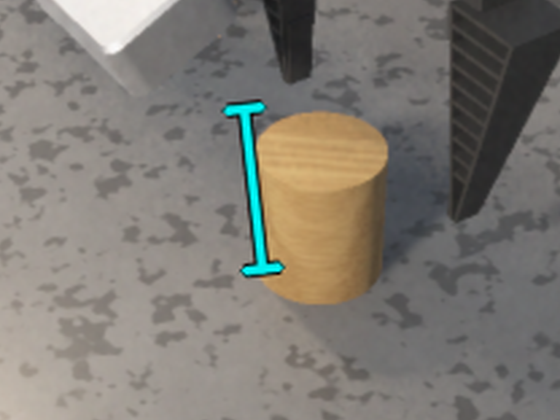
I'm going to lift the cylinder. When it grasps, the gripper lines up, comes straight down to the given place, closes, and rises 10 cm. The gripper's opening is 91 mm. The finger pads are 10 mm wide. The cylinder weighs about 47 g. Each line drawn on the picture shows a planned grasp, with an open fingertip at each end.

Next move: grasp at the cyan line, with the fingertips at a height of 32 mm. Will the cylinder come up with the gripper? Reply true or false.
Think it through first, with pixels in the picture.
Open fingertips: [244, 108] and [262, 269]
Way in: clear.
The fingers overlap it by 18 mm from their tips.
They only catch its edge, so the first finger pushes it aside.
Answer: false
